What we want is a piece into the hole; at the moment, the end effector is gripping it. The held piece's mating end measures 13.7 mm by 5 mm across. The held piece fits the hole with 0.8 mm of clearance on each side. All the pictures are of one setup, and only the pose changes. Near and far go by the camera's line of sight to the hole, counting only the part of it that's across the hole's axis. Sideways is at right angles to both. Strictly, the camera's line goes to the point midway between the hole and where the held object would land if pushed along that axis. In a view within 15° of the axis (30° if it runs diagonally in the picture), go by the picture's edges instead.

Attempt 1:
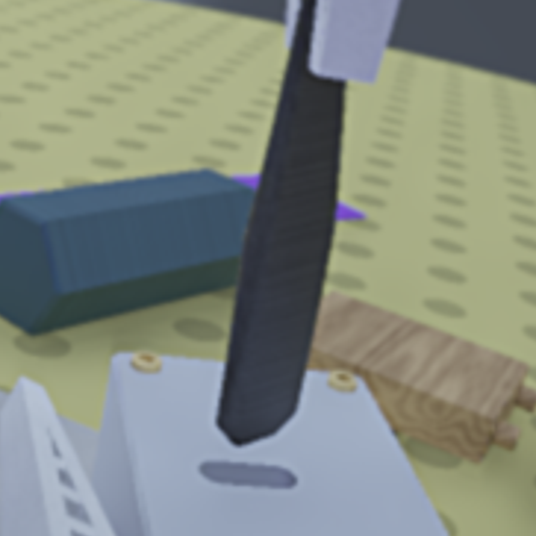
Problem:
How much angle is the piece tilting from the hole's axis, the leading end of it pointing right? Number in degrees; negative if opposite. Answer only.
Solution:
2
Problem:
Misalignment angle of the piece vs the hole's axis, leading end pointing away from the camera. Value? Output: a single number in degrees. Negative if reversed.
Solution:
14
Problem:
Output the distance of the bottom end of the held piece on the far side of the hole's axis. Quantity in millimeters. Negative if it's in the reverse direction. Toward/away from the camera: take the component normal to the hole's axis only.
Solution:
1.9
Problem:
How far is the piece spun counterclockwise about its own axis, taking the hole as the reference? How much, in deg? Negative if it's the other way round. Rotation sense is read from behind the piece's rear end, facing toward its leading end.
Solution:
25

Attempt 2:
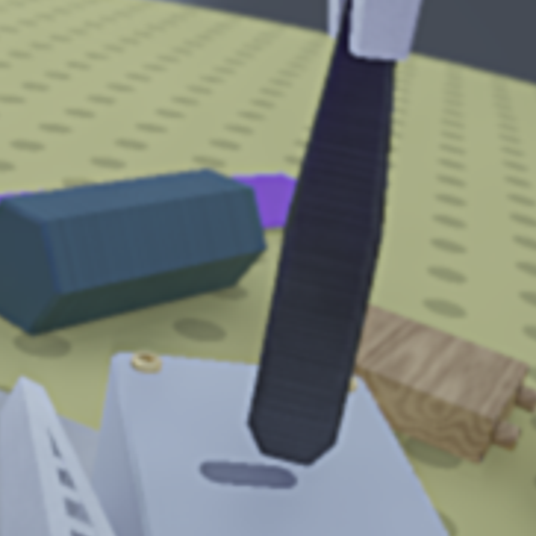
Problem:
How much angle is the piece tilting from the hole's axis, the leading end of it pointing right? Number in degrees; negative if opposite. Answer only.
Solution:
1
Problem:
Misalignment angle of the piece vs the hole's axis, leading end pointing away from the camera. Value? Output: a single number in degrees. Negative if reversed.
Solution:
-3
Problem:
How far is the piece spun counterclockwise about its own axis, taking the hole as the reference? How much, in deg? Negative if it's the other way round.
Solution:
-20

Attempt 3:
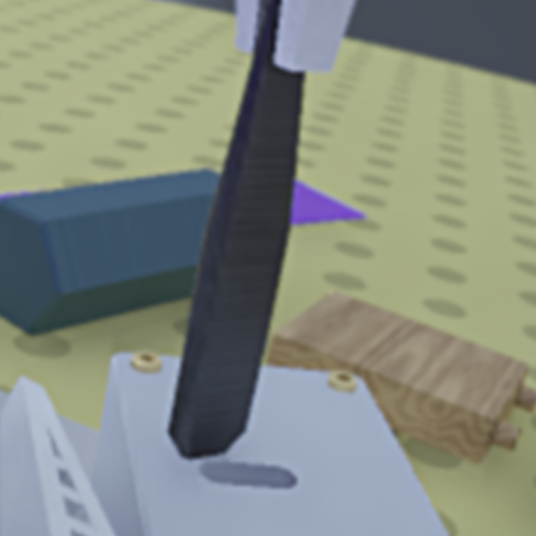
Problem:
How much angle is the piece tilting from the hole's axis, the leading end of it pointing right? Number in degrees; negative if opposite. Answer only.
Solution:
0
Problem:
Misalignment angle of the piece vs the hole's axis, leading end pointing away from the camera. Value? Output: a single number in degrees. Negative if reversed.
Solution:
0
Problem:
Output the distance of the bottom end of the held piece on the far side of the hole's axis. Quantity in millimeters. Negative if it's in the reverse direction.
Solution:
3.0
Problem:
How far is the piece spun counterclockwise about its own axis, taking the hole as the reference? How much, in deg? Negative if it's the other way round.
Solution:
25

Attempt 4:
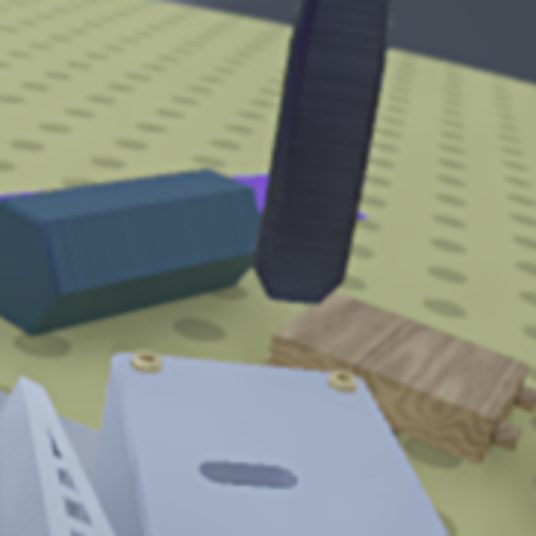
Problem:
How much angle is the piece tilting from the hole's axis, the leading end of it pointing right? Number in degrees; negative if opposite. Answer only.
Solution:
1
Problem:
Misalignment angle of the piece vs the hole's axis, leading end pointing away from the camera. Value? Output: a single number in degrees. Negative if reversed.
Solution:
-2
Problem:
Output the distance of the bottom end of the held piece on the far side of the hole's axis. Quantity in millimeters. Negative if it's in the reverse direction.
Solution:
4.3
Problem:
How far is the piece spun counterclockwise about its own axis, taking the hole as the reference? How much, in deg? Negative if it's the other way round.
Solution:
0

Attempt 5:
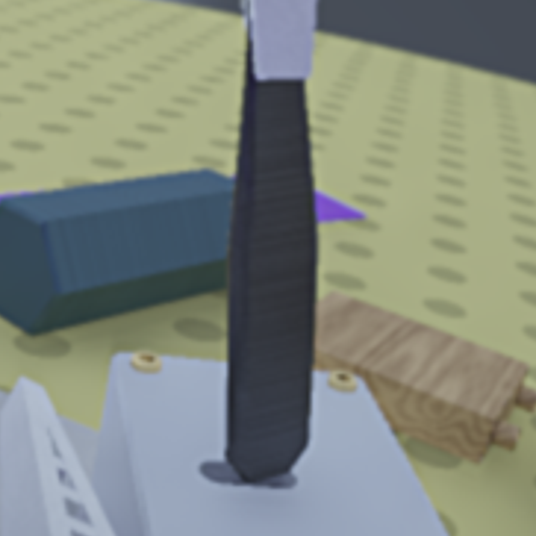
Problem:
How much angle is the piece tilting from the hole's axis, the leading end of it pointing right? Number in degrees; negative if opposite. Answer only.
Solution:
10
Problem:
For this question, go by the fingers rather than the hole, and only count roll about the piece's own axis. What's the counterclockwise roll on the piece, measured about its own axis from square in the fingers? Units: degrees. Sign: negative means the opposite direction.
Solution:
25
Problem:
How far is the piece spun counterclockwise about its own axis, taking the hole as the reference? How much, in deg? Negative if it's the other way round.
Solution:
19

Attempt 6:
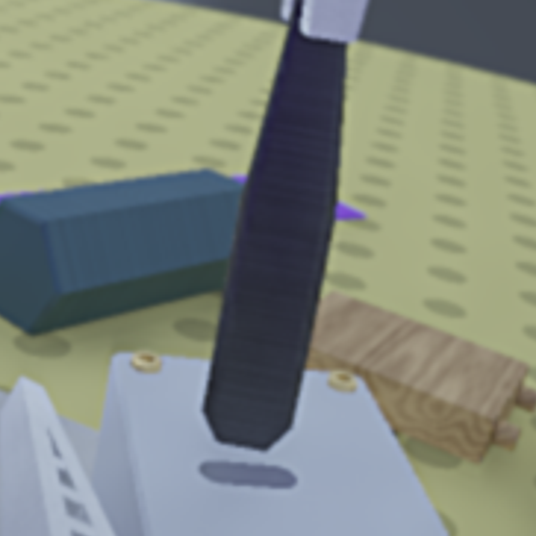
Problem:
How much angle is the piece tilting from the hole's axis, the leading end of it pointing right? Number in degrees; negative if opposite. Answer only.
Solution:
1
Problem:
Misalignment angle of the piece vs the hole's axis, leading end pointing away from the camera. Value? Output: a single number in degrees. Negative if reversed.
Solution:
-9
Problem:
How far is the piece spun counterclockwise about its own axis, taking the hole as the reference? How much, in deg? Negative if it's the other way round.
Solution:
-12

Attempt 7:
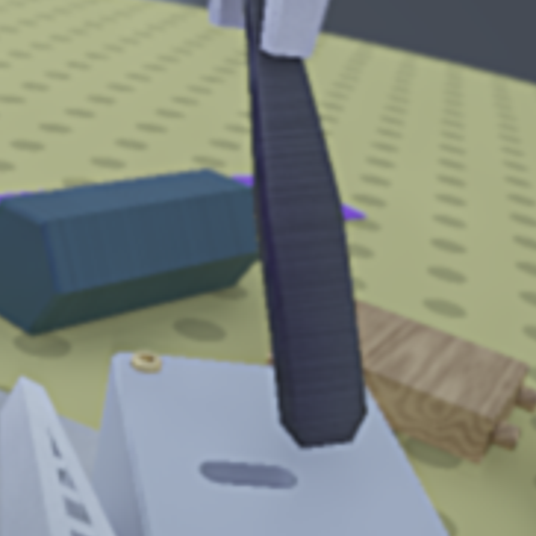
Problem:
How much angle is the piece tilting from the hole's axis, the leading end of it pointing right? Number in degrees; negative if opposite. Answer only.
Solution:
21
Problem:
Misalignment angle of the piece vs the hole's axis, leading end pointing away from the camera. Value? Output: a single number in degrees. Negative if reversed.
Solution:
-23
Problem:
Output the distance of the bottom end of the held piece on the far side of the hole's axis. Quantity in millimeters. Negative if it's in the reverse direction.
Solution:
4.2
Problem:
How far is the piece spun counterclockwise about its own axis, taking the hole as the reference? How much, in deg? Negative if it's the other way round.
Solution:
0

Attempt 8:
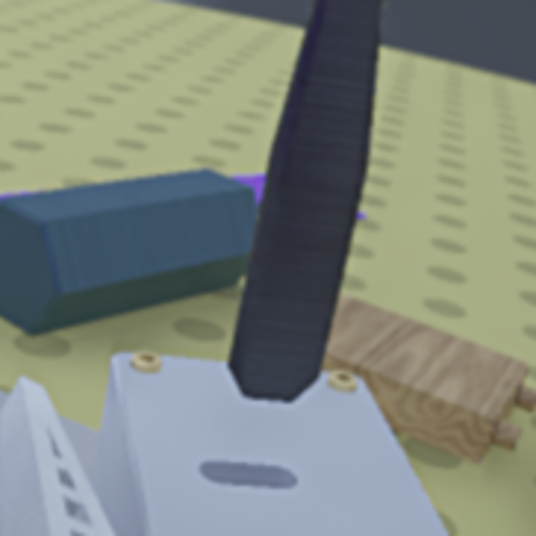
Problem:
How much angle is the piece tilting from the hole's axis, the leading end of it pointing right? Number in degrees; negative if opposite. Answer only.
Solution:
0
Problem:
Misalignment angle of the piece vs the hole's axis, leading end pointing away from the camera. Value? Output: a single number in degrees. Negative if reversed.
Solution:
0
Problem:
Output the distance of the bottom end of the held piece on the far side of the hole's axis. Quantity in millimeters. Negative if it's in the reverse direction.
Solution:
0.0
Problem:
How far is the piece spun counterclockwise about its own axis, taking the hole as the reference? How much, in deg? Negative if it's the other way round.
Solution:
0
